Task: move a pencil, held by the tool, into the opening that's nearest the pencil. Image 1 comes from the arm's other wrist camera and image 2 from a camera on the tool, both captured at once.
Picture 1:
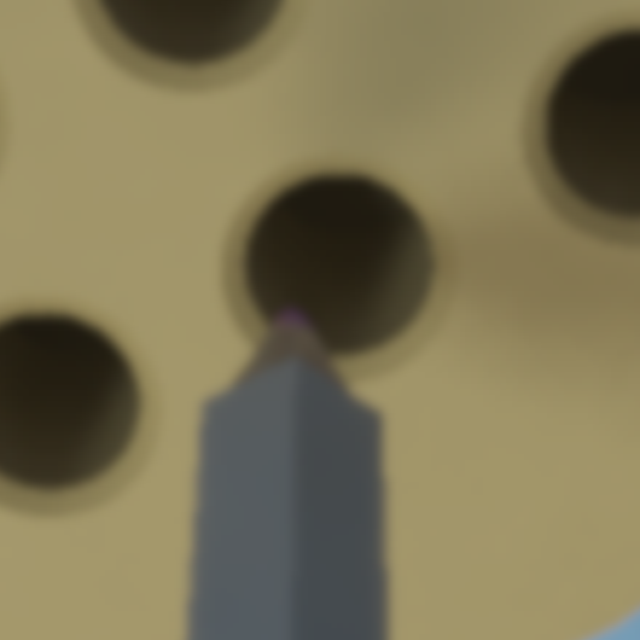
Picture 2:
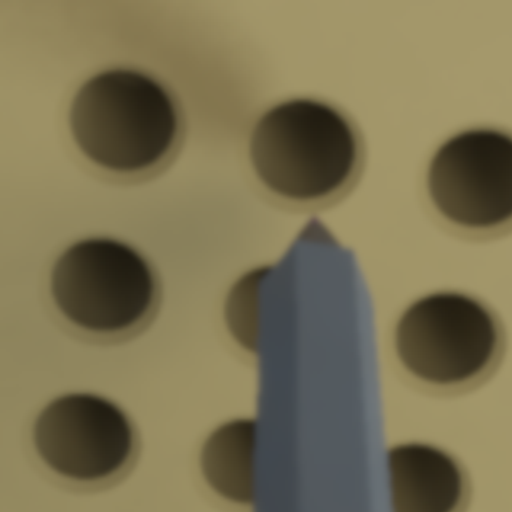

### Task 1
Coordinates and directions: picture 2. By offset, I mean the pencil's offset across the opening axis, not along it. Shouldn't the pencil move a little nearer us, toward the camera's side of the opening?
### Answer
Yes

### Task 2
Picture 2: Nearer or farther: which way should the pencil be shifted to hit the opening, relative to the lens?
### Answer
Nearer

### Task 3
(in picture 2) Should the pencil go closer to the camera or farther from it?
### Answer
Closer

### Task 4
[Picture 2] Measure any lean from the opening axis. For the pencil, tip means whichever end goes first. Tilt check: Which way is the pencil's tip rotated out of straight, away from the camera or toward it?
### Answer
The tip is rotated 3.4° away from the camera.

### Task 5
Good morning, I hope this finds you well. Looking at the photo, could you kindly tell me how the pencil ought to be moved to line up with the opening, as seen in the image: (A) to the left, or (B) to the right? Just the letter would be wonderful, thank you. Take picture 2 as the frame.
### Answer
A
